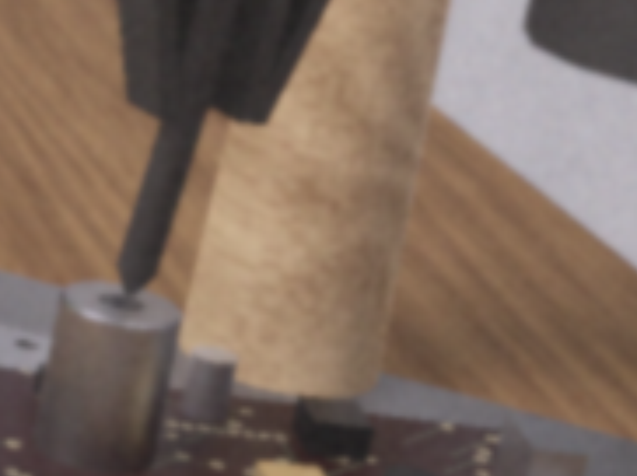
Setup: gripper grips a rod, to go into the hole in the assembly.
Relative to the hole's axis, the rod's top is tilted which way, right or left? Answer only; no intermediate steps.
right
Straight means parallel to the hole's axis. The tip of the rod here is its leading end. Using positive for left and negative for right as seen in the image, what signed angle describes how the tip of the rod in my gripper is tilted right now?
6°
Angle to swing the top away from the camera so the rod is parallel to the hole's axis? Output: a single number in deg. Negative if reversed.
-3
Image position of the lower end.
x=129, y=294
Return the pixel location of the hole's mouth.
x=122, y=302
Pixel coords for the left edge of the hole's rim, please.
x=98, y=297
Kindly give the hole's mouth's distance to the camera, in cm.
29.7 cm
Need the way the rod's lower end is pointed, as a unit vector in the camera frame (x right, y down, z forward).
[-0.27, 0.94, 0.22]
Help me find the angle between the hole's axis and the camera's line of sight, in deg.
73°
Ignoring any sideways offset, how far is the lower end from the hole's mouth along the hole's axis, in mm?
1.1 mm
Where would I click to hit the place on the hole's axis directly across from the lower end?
x=124, y=292
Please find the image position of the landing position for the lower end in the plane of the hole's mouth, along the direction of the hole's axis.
x=127, y=303
